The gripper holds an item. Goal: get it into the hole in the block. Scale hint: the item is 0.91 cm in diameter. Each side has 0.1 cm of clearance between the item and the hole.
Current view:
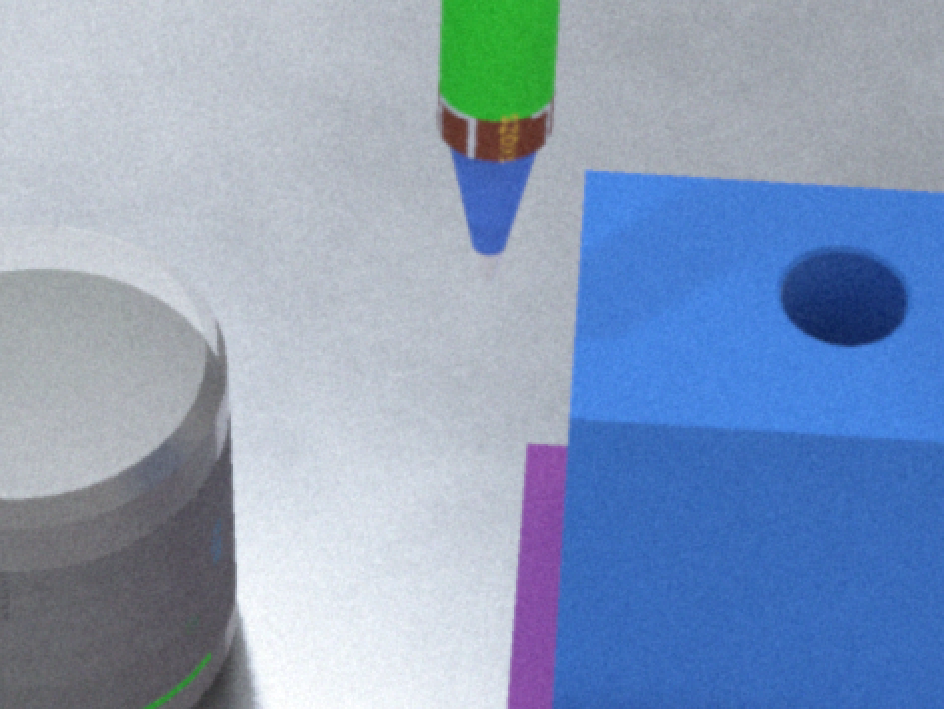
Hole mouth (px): (844, 295)
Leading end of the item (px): (487, 282)
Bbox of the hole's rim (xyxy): [781, 248, 908, 342]
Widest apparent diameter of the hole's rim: 128 px
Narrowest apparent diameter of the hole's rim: 93 px
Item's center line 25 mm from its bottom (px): (498, 42)
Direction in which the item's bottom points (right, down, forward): [-0.06, 0.78, 0.62]
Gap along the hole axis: 9.8 mm
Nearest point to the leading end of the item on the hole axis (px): (855, 216)
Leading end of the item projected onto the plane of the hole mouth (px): (484, 361)

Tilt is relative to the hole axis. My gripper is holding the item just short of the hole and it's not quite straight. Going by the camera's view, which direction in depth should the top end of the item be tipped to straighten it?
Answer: Toward the camera

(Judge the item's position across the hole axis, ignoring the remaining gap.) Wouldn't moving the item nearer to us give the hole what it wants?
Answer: No

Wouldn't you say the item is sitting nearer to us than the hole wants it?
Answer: Yes
